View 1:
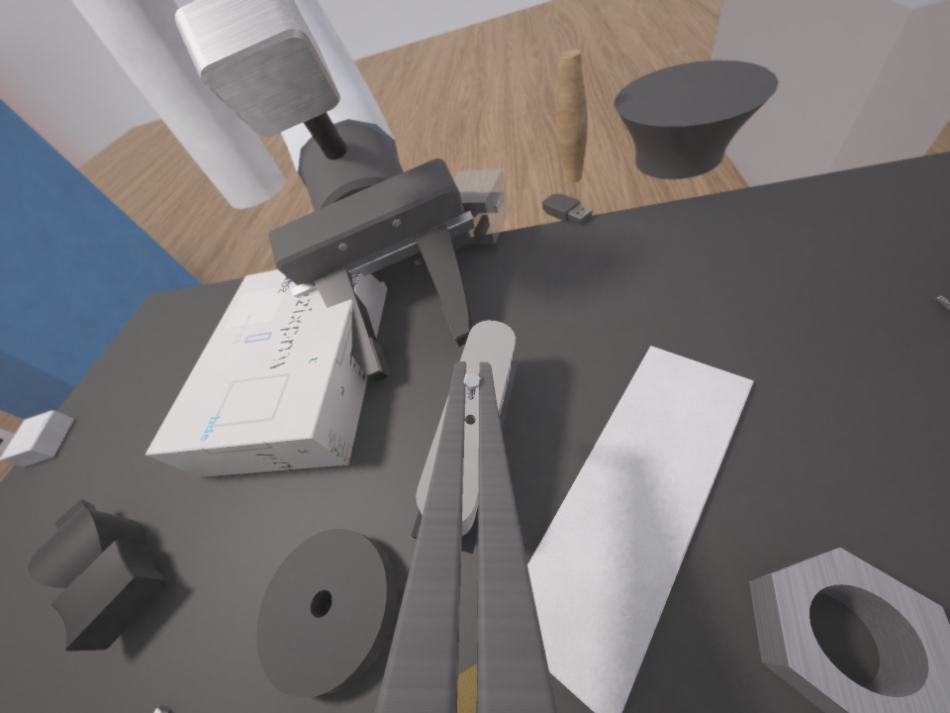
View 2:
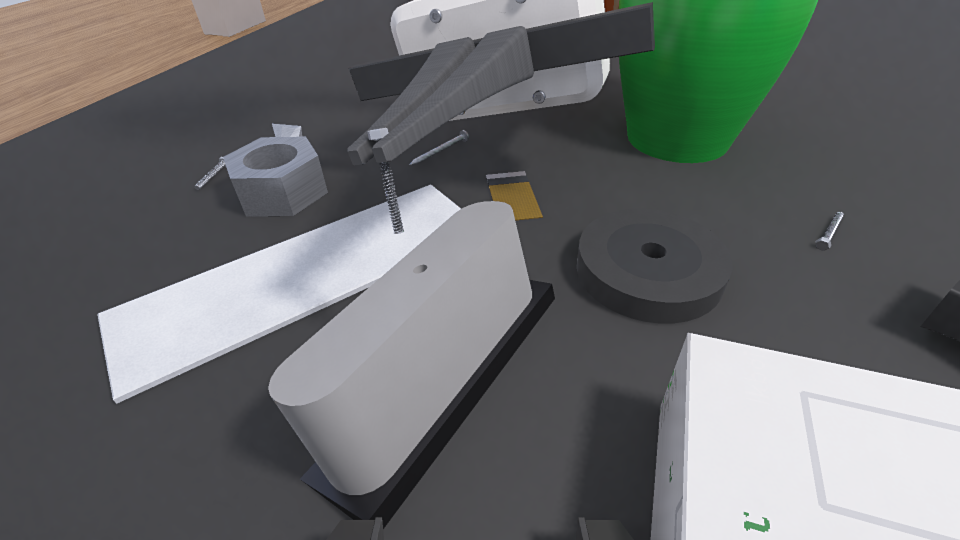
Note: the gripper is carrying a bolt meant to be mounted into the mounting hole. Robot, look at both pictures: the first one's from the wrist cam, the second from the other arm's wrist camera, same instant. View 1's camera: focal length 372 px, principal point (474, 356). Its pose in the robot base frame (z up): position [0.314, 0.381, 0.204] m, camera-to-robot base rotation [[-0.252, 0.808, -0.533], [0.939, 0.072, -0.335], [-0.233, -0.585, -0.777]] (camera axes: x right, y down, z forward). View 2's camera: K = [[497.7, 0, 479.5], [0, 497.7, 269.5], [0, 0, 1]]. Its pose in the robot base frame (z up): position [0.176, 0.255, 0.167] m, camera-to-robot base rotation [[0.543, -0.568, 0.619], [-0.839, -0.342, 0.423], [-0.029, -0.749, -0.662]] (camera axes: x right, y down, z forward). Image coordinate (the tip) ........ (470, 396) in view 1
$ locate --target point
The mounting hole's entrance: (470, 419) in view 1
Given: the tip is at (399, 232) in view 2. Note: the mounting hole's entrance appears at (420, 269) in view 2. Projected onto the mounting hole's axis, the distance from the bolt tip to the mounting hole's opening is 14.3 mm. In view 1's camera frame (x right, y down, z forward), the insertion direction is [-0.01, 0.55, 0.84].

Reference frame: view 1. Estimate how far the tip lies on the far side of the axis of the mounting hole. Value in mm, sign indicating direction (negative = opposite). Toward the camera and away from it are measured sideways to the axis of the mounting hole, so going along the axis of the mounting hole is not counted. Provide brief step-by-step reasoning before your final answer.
View 1: tip at (470, 396), mounting hole at (470, 419)
View 2: tip at (399, 232), mounting hole at (420, 269)
Let g be the gap along the axis, d the offset away from view 1's camera, and s the offset to the right in view 1
s ≈ -0.1 mm
In view 1 it looks 8.6 mm out along the axis: 0.4 g + 0.92 d = 8.6
In view 2 it looks 11.1 mm out along the axis: 0.87 g - 0.4 d + 0.29 s = 11.1
Solving: g = 14.2 mm, d = 3.2 mm
Answer: 3.2
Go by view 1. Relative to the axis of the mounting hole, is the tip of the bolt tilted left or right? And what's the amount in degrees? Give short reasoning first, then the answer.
Tip at (470, 396)
20 mm back along its center line: (471, 384)
If it were straight, that would be at (470, 368)
The difference has a component of 1.1 px right
At about 3.05 px/mm, that's 1.1 / 3.05 = 0.4 mm
Its rear end leans asin(0.4 / 20) = 1° that way, so its tip points left
Answer: 1° left
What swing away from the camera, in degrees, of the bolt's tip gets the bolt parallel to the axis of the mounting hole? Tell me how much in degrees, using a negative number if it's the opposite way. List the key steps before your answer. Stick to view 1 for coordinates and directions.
Tip at (470, 396)
20 mm back along its center line: (471, 384)
If it were straight, that would be at (470, 368)
The difference has a component of 14.9 px towards the camera
At about 2.64 px/mm, that's 14.9 / 2.64 = 5.6 mm
Its rear end leans asin(5.6 / 20) = 16° that way, so its tip points away from the camera
Answer: -16
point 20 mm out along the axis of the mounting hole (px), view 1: (470, 396)
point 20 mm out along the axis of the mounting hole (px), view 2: (397, 208)
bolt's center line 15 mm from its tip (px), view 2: (387, 176)
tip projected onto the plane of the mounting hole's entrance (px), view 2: (415, 275)
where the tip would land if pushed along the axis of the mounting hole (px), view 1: (470, 412)
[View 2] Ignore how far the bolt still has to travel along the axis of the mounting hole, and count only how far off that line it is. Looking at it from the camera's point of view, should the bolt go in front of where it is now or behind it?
behind
